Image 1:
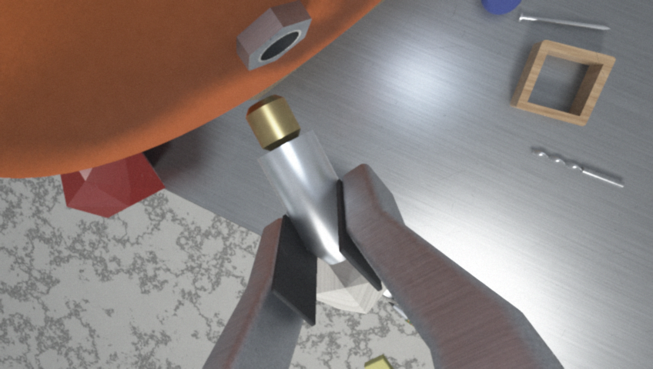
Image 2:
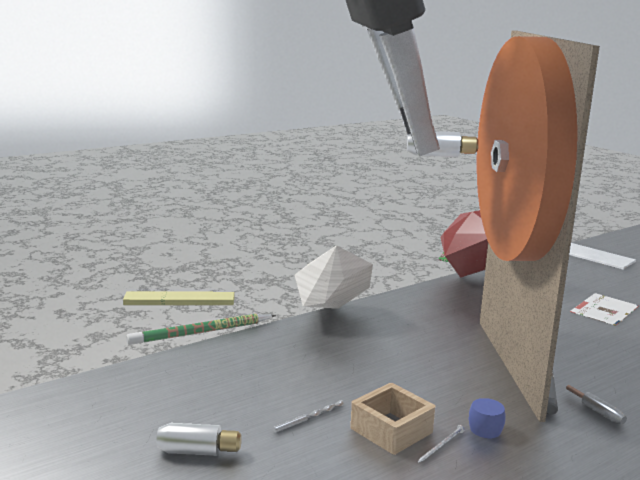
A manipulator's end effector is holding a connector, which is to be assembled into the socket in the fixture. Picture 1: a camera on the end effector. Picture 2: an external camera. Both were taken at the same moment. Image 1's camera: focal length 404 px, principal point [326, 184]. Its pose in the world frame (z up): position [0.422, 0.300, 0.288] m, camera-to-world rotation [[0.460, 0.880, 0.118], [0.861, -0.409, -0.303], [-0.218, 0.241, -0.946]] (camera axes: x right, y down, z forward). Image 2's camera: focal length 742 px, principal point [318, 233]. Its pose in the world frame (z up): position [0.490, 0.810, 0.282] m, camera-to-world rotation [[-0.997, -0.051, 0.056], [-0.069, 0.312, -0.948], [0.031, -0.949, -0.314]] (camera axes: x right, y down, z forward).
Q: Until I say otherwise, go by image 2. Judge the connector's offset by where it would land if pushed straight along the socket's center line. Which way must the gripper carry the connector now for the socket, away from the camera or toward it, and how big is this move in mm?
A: Toward the camera, 11.3 mm.

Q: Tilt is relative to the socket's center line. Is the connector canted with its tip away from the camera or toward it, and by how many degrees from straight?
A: Tip toward the camera, 7°
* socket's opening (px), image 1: [279, 46]
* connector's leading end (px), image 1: [261, 101]
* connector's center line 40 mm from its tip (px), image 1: [325, 219]
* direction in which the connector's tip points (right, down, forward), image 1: [-0.47, -0.88, -0.12]
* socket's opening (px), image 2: [495, 155]
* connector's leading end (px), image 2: [477, 145]
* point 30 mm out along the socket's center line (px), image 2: [455, 155]
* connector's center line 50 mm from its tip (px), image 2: [410, 143]
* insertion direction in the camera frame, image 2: [1.00, 0.01, 0.06]
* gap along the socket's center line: 10.5 mm
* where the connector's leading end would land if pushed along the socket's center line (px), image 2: [491, 145]
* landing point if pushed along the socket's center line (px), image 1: [241, 71]
